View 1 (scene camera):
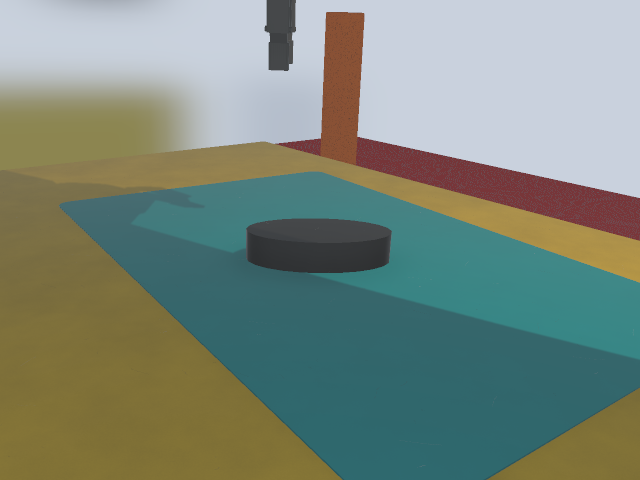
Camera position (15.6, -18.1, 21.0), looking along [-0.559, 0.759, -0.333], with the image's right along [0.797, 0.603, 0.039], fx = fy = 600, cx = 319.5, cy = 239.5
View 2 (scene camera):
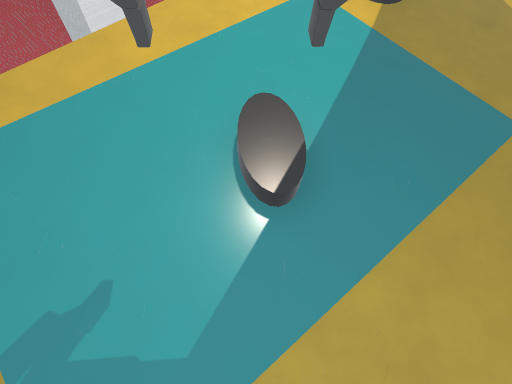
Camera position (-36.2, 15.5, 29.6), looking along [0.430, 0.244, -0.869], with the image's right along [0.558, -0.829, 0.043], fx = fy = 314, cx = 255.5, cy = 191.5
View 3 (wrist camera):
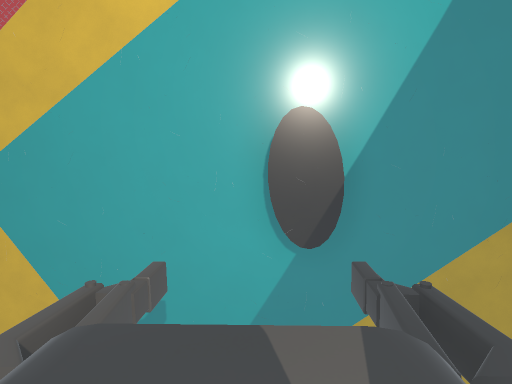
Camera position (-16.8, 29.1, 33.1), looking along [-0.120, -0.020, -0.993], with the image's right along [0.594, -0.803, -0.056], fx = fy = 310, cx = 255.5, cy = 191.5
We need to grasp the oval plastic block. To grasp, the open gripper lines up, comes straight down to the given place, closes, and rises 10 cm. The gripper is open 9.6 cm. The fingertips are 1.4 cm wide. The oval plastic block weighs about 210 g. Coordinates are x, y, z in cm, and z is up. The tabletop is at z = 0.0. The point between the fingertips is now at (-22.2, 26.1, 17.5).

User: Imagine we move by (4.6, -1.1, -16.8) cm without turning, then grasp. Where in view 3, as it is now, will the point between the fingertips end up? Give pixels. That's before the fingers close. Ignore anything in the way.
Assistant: (300, 188)

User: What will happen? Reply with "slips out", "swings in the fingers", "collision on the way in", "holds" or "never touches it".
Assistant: holds

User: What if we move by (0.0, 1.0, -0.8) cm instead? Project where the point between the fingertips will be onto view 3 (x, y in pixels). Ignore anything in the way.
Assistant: (243, 261)

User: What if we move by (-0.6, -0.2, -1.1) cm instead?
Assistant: (254, 279)
